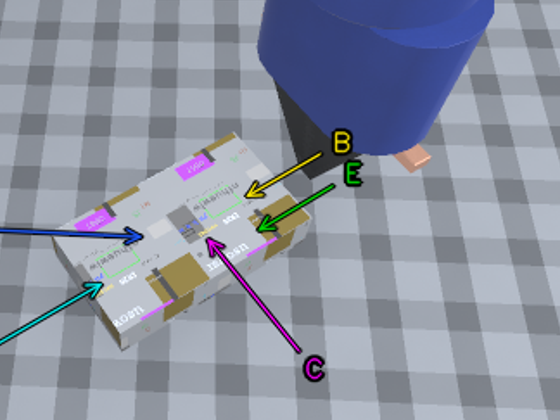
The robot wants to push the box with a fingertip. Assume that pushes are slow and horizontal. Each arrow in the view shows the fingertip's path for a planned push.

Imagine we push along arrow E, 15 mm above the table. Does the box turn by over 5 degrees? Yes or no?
Yes
